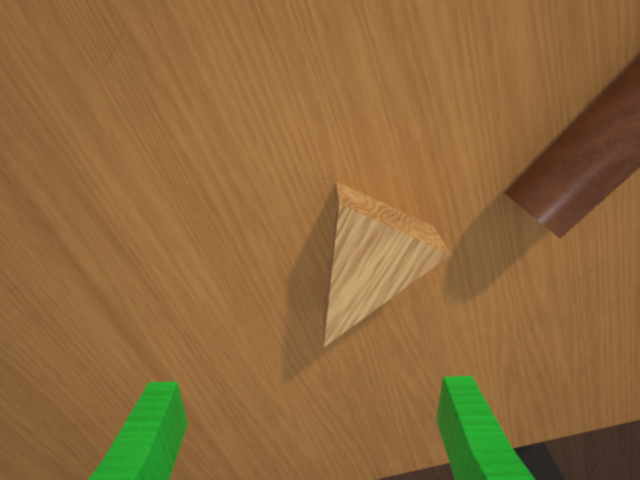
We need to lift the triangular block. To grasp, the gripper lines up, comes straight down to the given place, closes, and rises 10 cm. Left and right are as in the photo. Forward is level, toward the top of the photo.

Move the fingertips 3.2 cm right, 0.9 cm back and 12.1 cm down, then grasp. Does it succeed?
No

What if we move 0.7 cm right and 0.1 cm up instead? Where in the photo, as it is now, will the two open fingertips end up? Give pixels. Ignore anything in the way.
[204, 405] and [461, 400]

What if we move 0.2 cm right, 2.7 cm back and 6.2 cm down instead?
[234, 337] and [401, 334]

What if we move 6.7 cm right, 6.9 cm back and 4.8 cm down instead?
[365, 420] and [526, 417]

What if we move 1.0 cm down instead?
[190, 380] and [430, 376]

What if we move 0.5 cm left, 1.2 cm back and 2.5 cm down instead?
[195, 371] and [405, 367]

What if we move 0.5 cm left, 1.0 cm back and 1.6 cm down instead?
[188, 386] and [411, 382]

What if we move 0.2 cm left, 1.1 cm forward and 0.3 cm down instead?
[175, 372] and [436, 367]

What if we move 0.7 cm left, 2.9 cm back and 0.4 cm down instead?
[180, 451] and [406, 447]
